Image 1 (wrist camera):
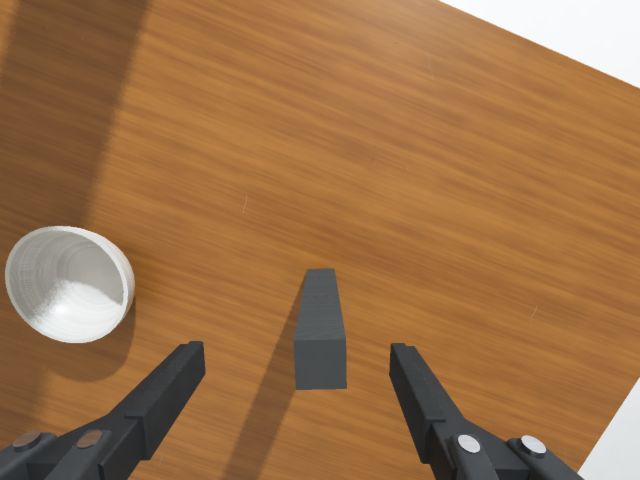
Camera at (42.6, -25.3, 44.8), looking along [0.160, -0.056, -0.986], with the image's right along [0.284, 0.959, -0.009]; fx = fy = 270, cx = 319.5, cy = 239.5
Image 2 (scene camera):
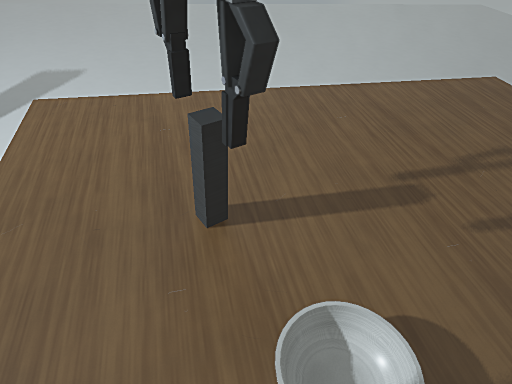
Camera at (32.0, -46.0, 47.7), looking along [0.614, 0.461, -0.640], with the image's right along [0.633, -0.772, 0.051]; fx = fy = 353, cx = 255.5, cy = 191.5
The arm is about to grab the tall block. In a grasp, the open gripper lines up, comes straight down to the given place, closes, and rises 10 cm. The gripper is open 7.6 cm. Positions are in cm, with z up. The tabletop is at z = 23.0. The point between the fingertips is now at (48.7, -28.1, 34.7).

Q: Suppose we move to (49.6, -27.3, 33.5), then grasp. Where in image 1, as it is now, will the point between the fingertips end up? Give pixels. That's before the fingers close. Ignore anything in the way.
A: (323, 355)

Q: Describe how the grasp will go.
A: It's held firmly, and lifts cleanly.
